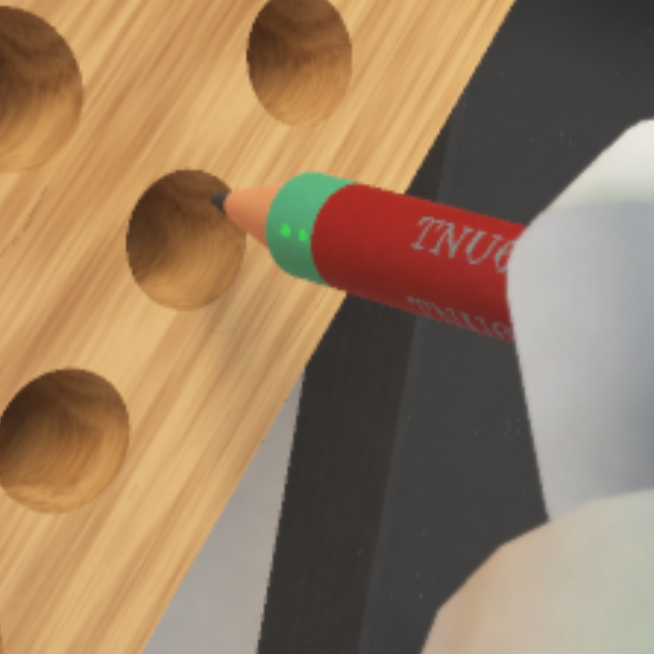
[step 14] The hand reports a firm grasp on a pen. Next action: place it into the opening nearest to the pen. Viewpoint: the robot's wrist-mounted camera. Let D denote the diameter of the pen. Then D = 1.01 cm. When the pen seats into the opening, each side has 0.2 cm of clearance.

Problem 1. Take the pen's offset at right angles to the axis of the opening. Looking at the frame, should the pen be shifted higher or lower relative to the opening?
Lower
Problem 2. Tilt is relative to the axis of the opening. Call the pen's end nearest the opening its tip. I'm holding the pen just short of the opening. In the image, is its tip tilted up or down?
Up
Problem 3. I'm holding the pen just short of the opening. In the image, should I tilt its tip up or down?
Down
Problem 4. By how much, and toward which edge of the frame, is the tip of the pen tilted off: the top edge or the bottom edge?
3° toward the top edge
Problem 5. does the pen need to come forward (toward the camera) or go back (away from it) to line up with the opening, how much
back, 0.9 mm
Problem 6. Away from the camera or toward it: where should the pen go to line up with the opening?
Away from it
